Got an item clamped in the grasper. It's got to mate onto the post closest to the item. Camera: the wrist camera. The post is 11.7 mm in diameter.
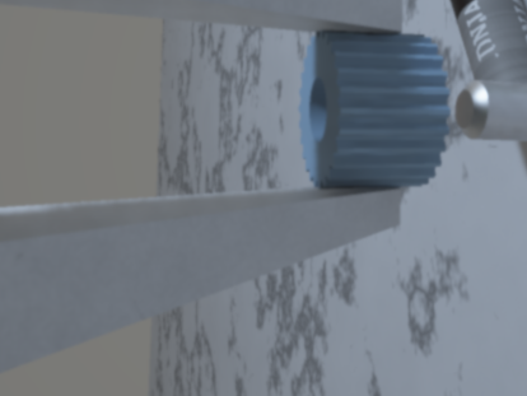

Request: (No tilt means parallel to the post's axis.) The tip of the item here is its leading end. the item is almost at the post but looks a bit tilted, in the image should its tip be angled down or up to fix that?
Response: its tip should be angled down.
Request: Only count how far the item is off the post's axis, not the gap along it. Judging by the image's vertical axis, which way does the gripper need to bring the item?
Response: Up
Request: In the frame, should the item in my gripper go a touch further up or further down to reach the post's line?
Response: up
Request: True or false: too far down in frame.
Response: True
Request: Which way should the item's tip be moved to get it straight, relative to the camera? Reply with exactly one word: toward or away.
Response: away
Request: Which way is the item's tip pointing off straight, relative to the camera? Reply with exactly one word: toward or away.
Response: toward
